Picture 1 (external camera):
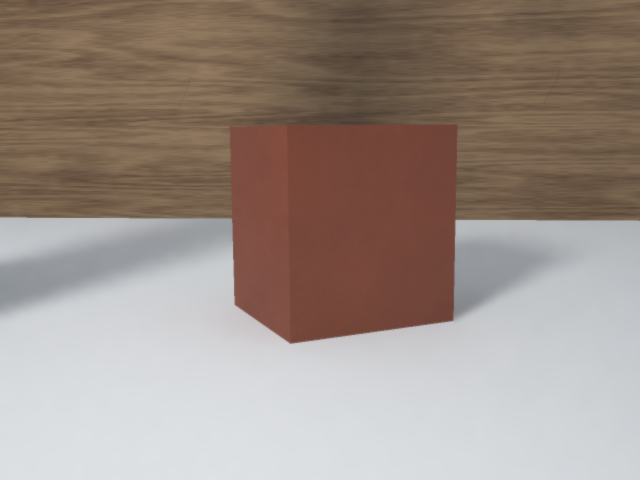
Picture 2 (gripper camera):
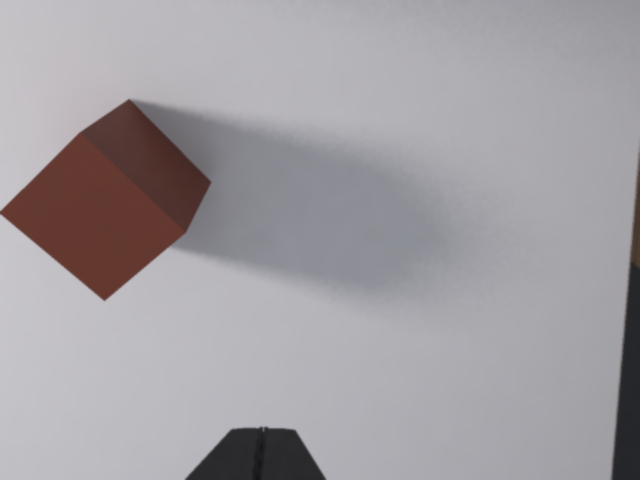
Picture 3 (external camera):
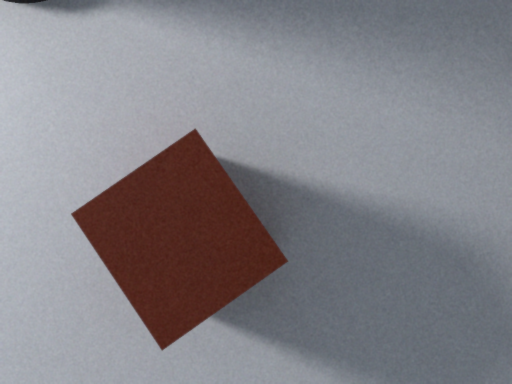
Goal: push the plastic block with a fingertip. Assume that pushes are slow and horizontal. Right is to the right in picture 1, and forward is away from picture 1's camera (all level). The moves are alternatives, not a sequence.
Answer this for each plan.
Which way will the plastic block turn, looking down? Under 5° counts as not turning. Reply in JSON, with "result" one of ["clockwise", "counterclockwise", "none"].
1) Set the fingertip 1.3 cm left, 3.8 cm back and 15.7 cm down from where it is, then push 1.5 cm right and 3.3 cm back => {"result": "clockwise"}
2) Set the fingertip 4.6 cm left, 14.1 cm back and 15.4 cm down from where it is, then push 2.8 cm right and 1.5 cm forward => {"result": "counterclockwise"}
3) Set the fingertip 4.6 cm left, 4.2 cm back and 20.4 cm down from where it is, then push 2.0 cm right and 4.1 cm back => {"result": "counterclockwise"}
